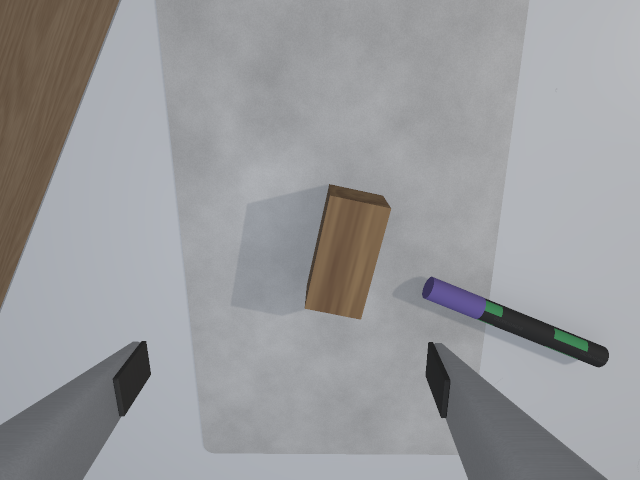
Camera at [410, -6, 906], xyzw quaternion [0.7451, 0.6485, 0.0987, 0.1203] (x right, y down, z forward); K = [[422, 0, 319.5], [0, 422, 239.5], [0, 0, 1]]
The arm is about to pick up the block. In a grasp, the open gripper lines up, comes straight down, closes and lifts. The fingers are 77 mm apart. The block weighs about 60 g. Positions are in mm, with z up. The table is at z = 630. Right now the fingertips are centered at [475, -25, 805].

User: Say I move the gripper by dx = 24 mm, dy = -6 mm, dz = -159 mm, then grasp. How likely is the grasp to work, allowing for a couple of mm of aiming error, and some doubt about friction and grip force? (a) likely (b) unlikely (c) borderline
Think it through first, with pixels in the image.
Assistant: Open fingertips: [245, 251] and [363, 251]
Their height above the table: 16 mm
Way in: a finger hits the block at [368, 254].
Answer: b
